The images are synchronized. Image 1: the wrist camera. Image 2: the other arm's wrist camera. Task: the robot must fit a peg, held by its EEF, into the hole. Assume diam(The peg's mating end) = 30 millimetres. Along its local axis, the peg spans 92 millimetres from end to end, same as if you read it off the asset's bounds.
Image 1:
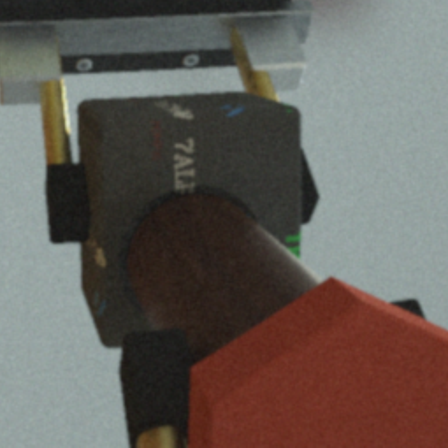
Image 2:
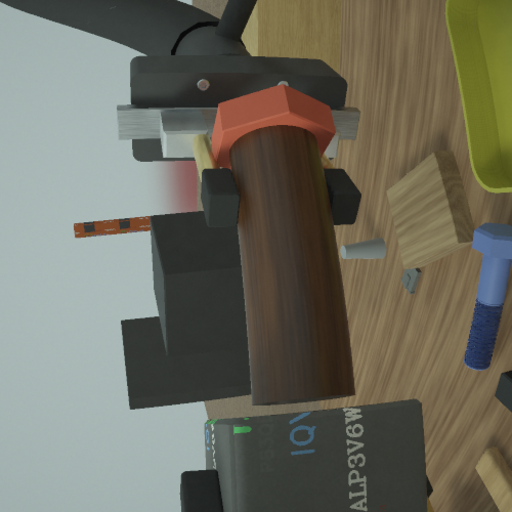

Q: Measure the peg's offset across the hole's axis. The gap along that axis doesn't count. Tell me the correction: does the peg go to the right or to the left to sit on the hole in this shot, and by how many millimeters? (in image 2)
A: To the left, 1 millimeter
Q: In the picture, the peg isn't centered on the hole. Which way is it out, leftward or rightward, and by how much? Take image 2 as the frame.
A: Rightward, 1 mm
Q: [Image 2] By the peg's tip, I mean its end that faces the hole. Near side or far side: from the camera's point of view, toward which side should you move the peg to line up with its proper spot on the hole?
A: Far side
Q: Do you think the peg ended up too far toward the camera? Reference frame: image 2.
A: Yes
